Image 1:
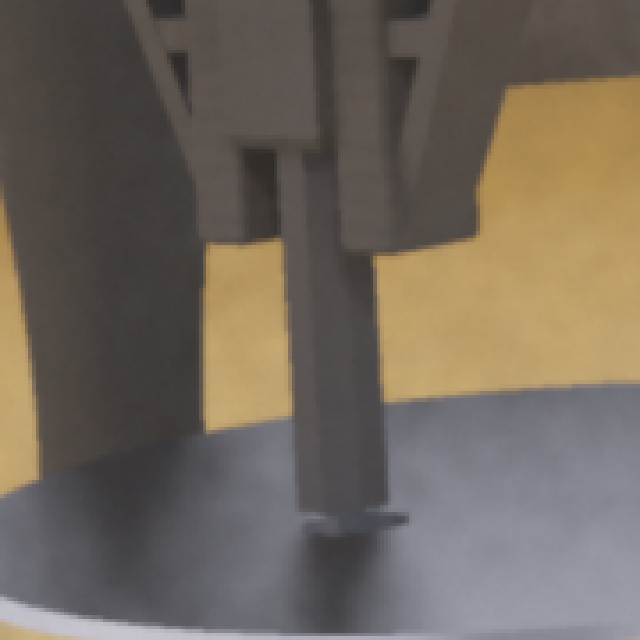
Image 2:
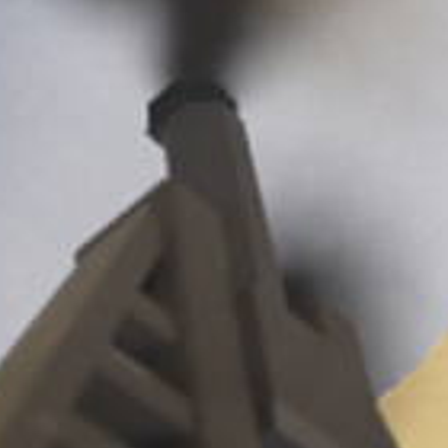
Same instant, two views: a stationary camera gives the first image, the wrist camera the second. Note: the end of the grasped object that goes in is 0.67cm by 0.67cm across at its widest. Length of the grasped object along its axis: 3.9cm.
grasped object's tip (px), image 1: (344, 504)
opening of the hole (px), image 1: (356, 522)
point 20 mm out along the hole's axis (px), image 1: (340, 247)
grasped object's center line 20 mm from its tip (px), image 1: (327, 230)
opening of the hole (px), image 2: (192, 118)
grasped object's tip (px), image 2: (203, 135)
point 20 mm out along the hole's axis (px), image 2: (218, 270)
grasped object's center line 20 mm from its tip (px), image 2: (232, 290)
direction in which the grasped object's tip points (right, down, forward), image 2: [0.02, -0.60, 0.80]
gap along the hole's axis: 1.2 mm
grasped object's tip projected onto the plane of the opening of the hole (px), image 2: (202, 127)
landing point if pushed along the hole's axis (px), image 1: (345, 521)

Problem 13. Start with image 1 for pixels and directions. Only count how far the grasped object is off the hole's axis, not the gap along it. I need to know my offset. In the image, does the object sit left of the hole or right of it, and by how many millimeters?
Left of it, 0.8 mm

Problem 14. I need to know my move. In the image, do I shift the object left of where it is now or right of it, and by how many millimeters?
Right of it, 0.8 mm

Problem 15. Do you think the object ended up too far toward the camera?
No

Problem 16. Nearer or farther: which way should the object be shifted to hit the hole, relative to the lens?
Nearer

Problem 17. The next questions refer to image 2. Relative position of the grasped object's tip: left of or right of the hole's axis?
right
